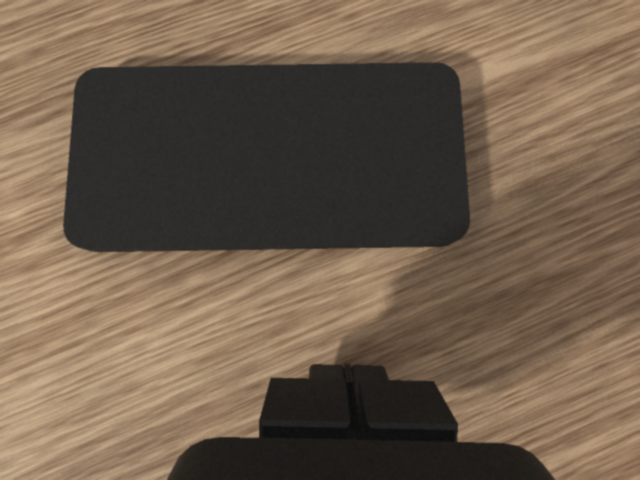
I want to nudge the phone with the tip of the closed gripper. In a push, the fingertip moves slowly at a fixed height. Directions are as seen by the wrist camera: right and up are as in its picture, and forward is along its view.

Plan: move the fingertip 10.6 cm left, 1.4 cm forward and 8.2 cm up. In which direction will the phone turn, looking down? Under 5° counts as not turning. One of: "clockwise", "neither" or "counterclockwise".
clockwise

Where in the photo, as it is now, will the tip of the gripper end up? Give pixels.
(70, 170)
